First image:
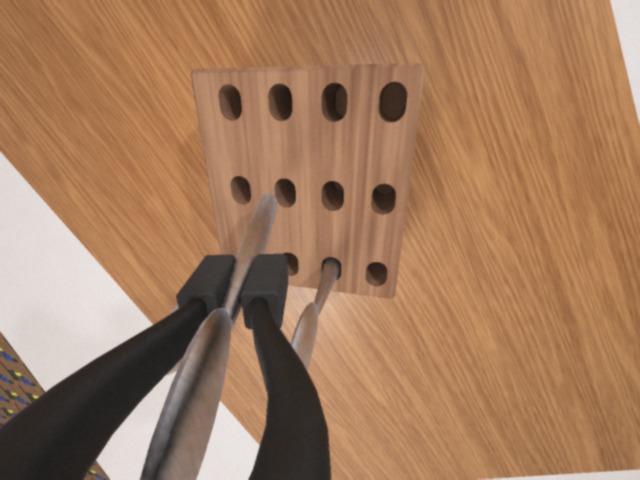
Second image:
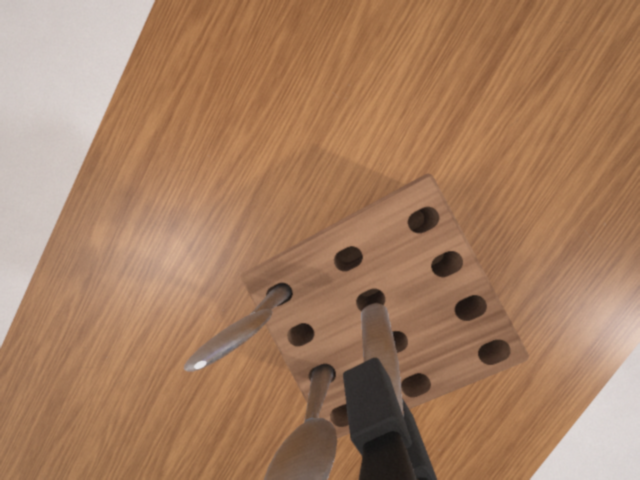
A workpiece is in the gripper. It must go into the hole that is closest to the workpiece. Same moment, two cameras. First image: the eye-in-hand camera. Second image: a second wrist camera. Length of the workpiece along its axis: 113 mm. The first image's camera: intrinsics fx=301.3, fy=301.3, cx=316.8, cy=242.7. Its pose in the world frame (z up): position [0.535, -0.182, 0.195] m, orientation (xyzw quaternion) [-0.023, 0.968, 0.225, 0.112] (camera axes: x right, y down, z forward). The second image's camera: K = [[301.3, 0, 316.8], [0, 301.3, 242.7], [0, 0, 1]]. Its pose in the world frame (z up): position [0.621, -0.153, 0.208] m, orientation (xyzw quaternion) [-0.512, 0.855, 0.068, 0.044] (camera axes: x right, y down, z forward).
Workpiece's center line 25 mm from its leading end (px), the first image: (259, 228)
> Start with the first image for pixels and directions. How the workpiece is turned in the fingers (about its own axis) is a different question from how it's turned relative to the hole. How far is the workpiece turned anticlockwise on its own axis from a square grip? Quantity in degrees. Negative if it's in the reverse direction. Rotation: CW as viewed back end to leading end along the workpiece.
-8
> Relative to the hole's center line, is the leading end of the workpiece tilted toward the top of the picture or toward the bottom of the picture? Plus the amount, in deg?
5° up
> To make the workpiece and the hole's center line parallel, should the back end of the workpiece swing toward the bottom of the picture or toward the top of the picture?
Up
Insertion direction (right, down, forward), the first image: [0.23, -0.43, 0.87]
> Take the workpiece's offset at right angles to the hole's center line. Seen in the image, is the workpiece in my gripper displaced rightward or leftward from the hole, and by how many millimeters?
Leftward, 1.1 mm
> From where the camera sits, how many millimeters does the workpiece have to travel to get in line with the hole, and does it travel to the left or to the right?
1.1 mm, to the right
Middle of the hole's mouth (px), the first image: (285, 193)
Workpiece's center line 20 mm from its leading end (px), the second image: (377, 335)
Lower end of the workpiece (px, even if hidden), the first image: (269, 202)
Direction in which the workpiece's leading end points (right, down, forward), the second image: [0.11, -0.30, 0.95]
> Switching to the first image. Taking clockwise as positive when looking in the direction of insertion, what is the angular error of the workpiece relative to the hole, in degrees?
8°
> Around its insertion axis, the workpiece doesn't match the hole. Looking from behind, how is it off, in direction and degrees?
Clockwise by 8°
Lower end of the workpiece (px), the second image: (373, 308)
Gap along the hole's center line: 18.5 mm
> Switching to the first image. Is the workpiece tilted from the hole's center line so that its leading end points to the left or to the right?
Left
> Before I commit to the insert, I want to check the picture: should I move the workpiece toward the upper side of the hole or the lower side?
Move it toward the lower side in the picture.
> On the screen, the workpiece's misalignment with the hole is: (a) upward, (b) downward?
(a) upward
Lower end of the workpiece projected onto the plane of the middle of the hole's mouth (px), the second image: (372, 297)
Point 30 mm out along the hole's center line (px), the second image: (372, 320)
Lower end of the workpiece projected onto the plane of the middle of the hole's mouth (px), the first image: (283, 190)
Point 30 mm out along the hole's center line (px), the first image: (261, 214)
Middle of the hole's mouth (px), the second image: (370, 301)
